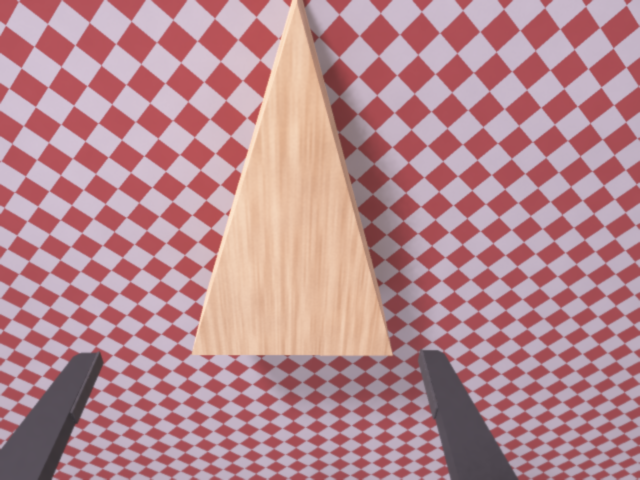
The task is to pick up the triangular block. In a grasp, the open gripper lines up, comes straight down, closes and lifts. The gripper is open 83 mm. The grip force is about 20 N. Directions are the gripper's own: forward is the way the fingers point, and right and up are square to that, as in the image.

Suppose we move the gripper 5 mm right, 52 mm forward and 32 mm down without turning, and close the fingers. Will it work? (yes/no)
yes
